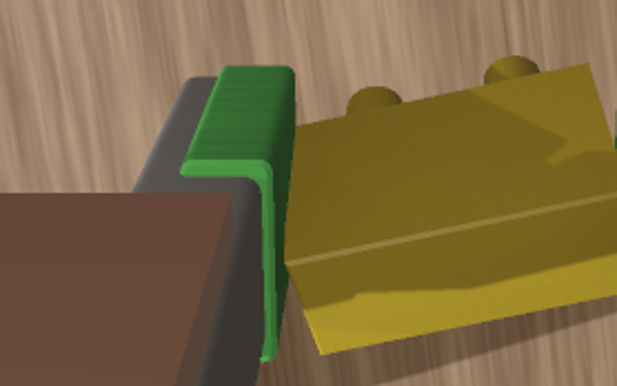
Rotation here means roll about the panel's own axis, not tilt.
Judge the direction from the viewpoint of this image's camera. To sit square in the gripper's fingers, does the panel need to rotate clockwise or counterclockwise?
Clockwise
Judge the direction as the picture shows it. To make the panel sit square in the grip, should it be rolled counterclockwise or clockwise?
Clockwise
